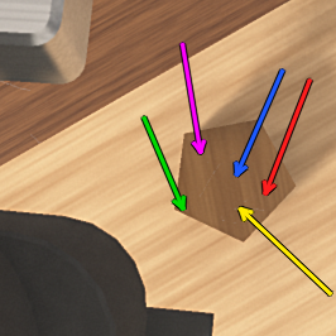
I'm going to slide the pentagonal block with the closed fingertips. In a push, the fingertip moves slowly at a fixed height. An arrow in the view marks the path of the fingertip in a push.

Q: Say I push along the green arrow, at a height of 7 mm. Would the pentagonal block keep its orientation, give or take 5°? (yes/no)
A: no
